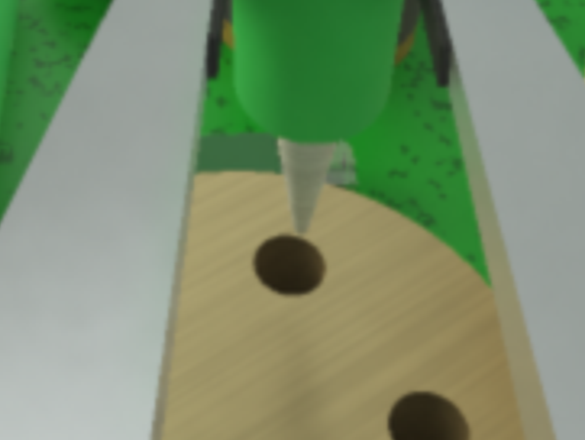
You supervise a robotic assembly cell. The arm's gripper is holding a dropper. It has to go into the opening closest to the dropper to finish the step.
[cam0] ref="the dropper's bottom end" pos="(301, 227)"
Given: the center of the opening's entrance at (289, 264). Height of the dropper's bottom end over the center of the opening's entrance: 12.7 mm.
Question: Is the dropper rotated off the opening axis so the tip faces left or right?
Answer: right

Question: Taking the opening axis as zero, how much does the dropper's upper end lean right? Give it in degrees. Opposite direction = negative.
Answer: -3

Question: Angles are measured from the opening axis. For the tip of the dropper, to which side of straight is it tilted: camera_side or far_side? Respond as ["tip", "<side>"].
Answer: ["tip", "far_side"]

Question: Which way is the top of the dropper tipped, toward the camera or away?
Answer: toward

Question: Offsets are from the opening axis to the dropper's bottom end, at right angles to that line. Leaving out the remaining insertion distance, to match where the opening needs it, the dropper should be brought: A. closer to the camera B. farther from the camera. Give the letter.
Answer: B
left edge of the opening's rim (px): (253, 257)
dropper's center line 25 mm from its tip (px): (307, 132)
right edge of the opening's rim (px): (325, 272)
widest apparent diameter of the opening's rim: 74 px
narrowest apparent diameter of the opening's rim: 60 px
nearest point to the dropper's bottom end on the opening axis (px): (299, 207)
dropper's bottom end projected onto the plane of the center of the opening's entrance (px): (290, 285)
